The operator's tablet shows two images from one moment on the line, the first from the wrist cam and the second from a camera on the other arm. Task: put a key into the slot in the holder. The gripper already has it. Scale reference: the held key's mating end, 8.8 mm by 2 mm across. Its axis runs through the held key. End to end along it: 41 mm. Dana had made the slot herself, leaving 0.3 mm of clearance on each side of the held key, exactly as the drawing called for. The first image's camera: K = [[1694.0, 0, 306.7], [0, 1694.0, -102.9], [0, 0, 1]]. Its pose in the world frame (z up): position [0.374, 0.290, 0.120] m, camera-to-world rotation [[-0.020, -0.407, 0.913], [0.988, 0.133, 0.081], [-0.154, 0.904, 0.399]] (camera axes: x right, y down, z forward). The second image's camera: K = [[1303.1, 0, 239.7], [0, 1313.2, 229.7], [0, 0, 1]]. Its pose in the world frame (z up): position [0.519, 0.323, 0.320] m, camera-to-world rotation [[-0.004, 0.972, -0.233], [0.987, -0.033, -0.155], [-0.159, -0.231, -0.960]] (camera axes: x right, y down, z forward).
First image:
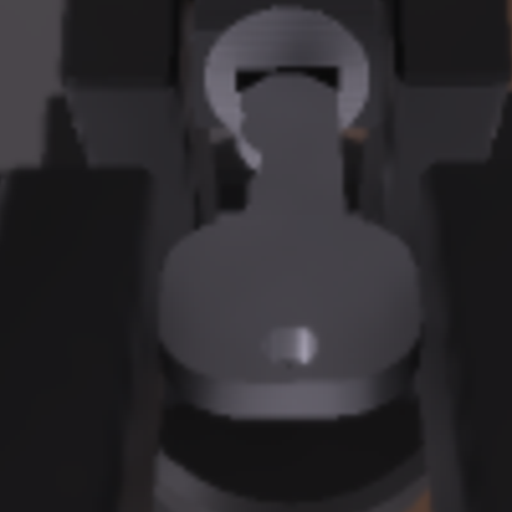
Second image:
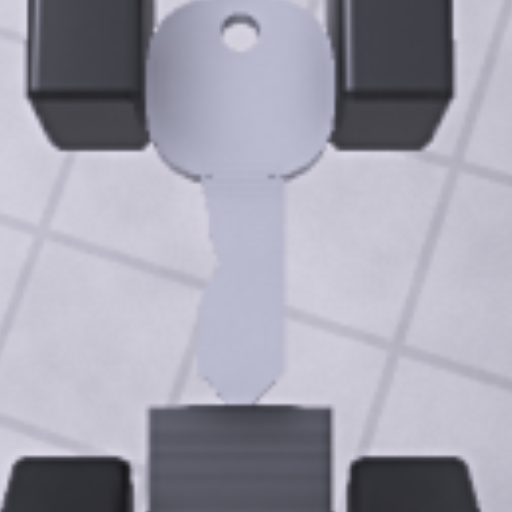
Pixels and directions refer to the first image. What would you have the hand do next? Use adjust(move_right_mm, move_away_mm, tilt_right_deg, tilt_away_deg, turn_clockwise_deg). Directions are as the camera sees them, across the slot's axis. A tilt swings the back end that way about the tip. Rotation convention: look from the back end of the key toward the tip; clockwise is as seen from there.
adjust(0.0, 0.0, 0, 0, 0)

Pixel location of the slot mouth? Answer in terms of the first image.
(287, 79)

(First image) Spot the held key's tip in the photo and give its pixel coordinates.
(287, 83)

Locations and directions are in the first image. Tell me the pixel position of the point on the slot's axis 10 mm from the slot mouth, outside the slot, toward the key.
(287, 141)

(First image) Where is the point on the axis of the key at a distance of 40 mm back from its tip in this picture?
(290, 393)

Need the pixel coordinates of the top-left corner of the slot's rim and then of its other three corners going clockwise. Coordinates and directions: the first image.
(234, 68), (339, 66), (339, 91), (235, 92)

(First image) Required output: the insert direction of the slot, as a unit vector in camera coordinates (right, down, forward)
[-0.02, -0.43, 0.90]

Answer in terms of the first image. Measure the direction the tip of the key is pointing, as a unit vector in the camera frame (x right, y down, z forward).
[-0.02, -0.43, 0.90]

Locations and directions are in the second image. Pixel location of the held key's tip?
(240, 403)

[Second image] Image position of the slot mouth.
(240, 410)

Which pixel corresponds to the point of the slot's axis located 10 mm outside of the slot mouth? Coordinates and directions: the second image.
(240, 306)

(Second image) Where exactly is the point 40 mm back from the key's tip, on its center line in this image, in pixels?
(240, 8)

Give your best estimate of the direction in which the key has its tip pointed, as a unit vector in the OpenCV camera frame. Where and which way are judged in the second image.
[0.00, 0.98, -0.21]

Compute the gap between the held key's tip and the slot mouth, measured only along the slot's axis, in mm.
1 mm

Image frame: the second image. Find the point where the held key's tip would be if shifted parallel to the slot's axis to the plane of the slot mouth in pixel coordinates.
(240, 410)

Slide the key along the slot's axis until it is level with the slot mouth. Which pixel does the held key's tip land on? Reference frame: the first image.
(287, 79)
